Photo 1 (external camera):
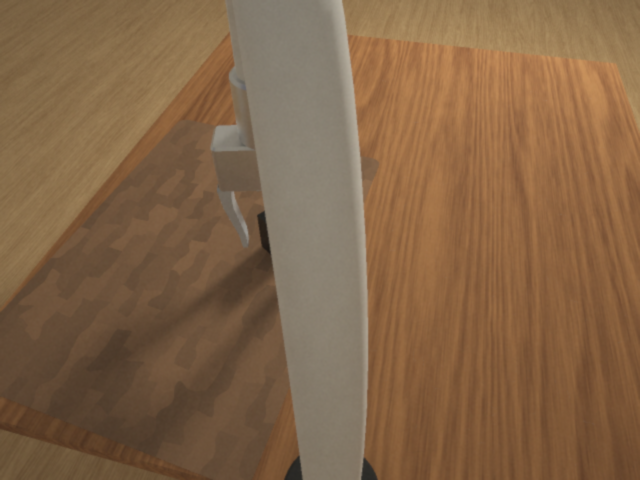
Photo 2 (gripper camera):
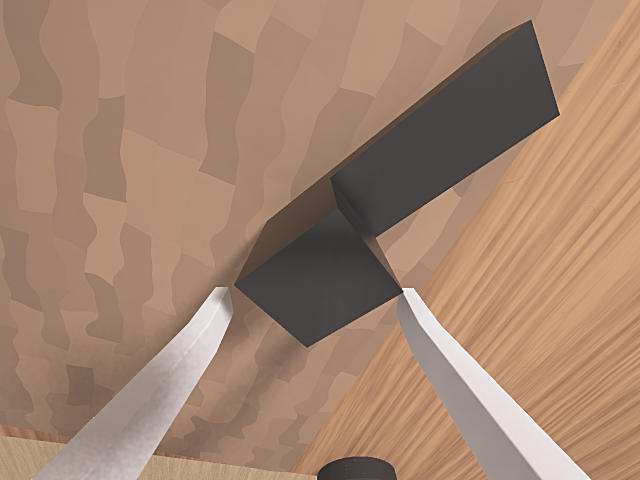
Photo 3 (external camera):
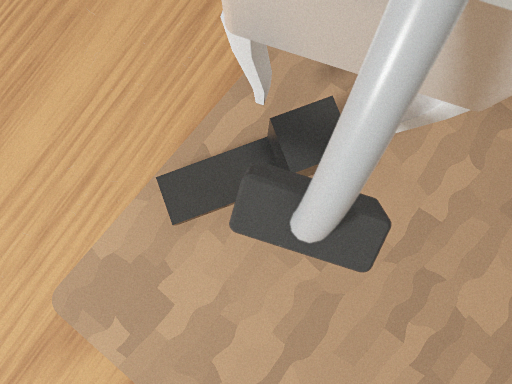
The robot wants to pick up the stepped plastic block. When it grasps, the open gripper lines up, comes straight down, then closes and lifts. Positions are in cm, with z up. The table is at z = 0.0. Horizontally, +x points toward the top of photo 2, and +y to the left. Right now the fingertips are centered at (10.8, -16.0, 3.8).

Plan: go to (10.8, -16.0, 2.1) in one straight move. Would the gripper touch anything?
No
